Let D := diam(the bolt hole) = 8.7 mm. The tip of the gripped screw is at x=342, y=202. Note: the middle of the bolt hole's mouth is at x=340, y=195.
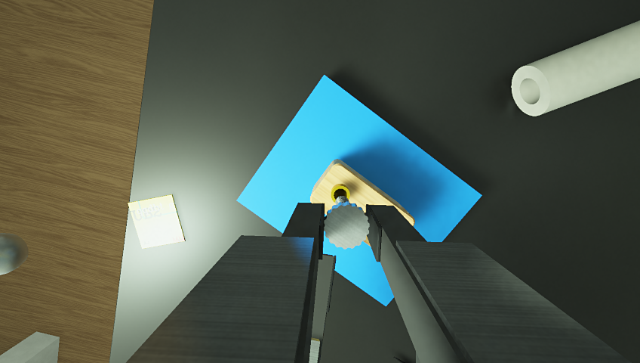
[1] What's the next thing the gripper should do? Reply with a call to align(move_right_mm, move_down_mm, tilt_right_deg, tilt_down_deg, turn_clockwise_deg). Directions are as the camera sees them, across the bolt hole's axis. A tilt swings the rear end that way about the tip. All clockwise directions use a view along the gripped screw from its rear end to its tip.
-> align(-0.3, 0.1, 0, 0, 0)
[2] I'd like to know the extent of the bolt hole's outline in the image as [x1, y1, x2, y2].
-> [333, 188, 347, 201]
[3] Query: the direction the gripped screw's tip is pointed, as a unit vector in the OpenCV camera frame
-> [0.04, -0.16, 0.99]
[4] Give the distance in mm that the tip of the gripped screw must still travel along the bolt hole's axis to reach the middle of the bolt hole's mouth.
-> Unclear when looking along the axis: probably 11 to 30 mm. A look from the side would settle it.
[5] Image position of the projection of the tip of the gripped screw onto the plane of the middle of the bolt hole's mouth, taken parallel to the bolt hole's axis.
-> x=340, y=195
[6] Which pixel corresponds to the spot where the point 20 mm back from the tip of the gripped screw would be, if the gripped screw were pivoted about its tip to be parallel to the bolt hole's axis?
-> x=343, y=211
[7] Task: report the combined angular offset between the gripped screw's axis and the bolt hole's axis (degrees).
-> 0
